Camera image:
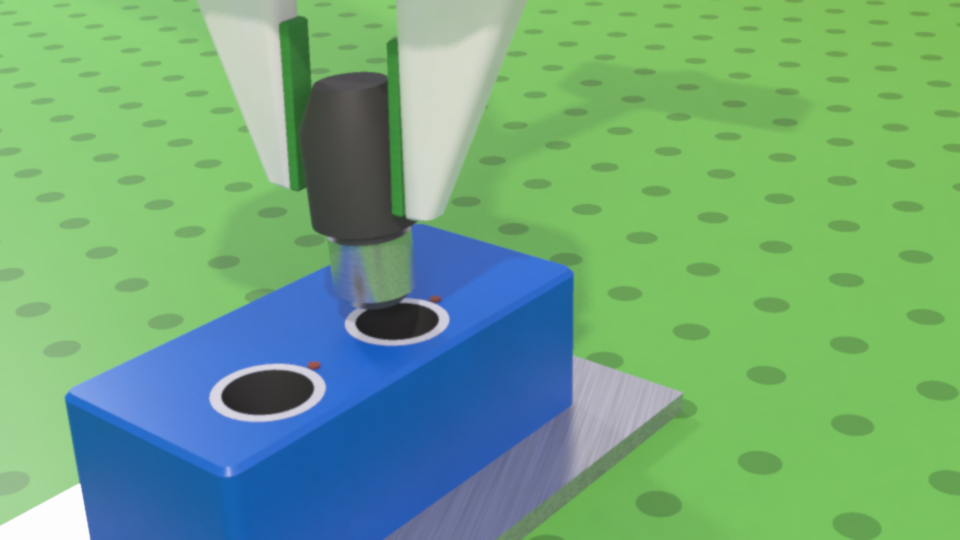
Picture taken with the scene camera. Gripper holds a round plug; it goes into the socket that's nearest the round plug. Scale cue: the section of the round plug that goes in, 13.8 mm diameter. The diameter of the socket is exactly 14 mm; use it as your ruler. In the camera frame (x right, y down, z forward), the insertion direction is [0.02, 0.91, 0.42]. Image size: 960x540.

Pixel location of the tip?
[377, 297]
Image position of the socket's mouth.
[397, 321]
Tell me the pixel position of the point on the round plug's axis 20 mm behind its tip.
[362, 183]
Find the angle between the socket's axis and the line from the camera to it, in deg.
63
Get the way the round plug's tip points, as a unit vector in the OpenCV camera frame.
[0.08, 0.92, 0.39]
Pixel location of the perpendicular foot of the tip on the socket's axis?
[396, 299]
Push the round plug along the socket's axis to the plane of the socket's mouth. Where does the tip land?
[378, 318]
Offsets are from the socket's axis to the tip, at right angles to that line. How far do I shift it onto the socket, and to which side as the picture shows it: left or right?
3 mm to the right
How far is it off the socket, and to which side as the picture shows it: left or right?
3 mm to the left
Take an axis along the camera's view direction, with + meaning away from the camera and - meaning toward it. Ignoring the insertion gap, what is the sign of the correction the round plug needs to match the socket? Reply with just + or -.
-
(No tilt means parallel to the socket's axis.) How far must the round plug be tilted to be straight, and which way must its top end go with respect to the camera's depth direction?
2 degrees, top end toward the camera
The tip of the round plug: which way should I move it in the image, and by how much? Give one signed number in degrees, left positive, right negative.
3°
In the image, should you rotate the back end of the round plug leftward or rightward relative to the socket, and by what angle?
Rightward, 3°
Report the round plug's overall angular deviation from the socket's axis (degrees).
4
